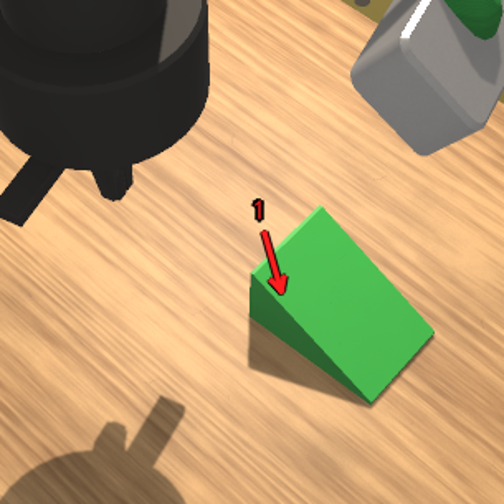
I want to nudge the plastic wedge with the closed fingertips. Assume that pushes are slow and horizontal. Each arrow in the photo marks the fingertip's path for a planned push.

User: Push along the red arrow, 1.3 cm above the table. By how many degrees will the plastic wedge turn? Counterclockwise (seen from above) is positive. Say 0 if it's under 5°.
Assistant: 18
